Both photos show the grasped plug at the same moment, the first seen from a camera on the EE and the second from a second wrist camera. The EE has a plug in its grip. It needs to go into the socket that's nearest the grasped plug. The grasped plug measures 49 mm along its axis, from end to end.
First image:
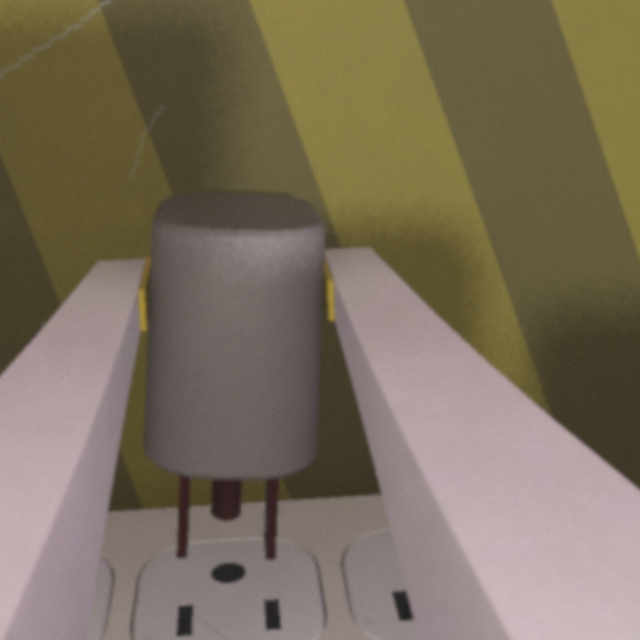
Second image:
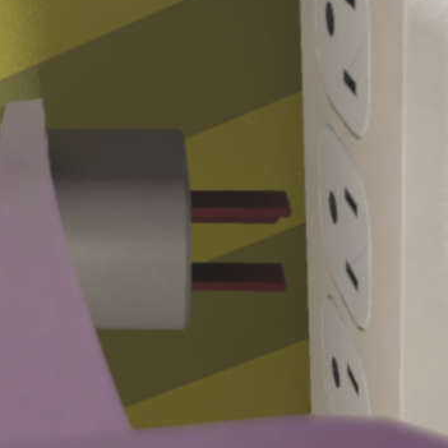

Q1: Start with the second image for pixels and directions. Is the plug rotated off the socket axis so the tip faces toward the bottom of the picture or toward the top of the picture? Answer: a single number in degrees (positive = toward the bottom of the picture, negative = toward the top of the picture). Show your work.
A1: Tip at (283, 225)
30 mm back along its center line: (93, 224)
If it were straight, that would be at (94, 244)
The difference has a component of 20.8 px toward the top of the picture
At about 6.28 px/mm, that's 20.8 / 6.28 = 3.3 mm
Its tail end leans asin(3.3 / 30) = 6° that way, so its tip points toward the bottom of the picture
So: 6
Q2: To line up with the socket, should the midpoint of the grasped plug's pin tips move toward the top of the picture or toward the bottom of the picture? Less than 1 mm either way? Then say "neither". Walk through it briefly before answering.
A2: Tip at (283, 225), socket at (342, 223)
Gap along the axis ≈ 9.0 mm
Pushed straight in, it lands at (340, 220)
Its miss has a component of 4.2 px toward the top of the picture
Scale that way ≈ 6.4 px/mm
Offset = 4.2 / 6.4 = 0.7 mm
So: neither
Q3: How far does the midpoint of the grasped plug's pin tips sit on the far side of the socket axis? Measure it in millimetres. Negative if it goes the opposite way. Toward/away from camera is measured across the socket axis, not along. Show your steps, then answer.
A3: The second image: tip at (283, 225), socket at (342, 223)
The first image: tip at (226, 533), socket at (228, 595)
Let g be the gap along the axis, d the offset away from the second image's camera, and s the offset downward in the second image
s ≈ -0.7 mm
In the second image it looks 9.1 mm out along the axis: 0.98 g + 0.22 d = 9.1
In the first image it looks 0.0 mm across the axis (right is positive): -0.45 d - 0.89 s = 0.0
Solving: g = 9.0 mm, d = 1.4 mm
So: 1.4
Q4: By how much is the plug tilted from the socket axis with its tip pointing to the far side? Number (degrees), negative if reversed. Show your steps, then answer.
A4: If it were straight, the plug would be seen about 80° from end-on
It's seen about 82° from end-on
Its tail end leans 82 - 80 = 2° to the far side, so its tip points to the near side
So: -2
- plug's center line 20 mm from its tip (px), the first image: (231, 400)
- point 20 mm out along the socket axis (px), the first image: (222, 467)
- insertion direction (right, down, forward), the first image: [0.04, 1.00, 0.09]
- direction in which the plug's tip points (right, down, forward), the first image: [-0.04, 1.00, 0.00]
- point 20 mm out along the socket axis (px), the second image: (215, 236)
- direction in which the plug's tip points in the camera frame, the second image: [1.00, 0.00, -0.09]
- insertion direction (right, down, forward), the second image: [0.99, -0.11, -0.04]
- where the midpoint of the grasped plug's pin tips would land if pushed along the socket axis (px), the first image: (228, 590)
